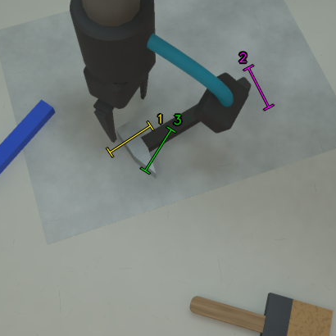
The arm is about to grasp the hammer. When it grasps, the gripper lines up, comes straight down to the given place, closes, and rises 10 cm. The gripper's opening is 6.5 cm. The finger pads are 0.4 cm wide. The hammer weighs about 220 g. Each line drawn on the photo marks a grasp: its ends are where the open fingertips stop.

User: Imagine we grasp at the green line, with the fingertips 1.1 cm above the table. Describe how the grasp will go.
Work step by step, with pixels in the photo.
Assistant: Open fingertips: (145, 170) and (171, 129)
Way in: a finger hits the hammer at (172, 128).
Answer: A finger hits the hammer on the way in.
